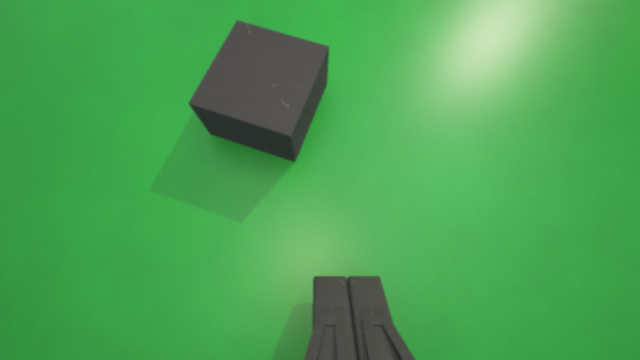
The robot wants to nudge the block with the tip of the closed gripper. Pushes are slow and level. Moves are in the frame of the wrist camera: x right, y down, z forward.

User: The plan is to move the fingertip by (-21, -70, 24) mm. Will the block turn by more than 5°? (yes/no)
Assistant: yes
